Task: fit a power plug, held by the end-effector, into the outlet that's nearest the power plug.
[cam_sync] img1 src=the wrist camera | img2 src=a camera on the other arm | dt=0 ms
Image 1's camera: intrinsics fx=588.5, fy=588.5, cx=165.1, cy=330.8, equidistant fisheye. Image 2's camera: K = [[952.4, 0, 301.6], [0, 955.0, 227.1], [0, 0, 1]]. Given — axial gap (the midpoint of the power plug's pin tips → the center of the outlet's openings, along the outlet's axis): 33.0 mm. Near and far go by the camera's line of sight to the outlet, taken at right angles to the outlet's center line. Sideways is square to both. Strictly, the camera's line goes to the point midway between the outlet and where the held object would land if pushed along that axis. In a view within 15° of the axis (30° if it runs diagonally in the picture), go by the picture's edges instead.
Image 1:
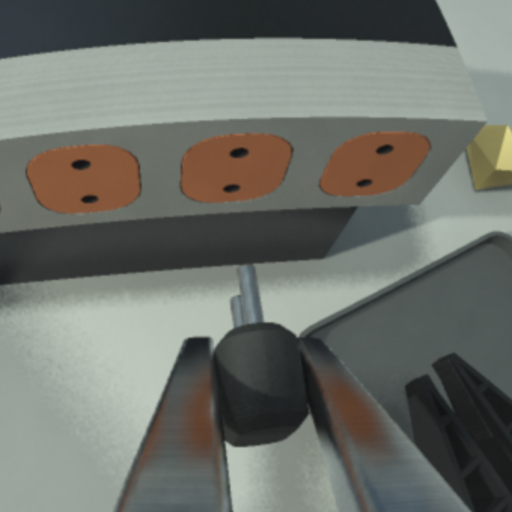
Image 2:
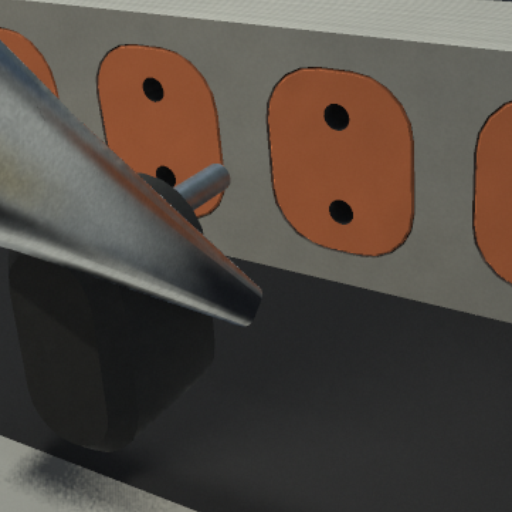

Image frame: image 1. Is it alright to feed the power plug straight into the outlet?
No. Swing the power plug's back end 4° away from the viewer, pivoting on its tip. Shift the power plug 2.6 mm to the right and 3.1 mm away from the viewer. Then slide it straight in.
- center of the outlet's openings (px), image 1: (235, 171)
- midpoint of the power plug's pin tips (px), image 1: (241, 283)
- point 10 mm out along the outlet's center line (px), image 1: (240, 204)
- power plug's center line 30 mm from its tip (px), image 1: (258, 403)
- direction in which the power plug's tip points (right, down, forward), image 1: [-0.10, -0.94, 0.32]
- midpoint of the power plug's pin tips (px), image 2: (224, 232)
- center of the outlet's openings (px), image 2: (338, 165)
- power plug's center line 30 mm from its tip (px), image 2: (100, 322)
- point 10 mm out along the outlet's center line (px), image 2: (312, 189)
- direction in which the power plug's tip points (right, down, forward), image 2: [0.48, -0.39, 0.79]
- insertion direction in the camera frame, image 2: [0.48, -0.45, 0.75]
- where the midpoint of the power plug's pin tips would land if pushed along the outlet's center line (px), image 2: (323, 150)
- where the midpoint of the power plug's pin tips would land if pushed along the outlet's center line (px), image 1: (224, 167)
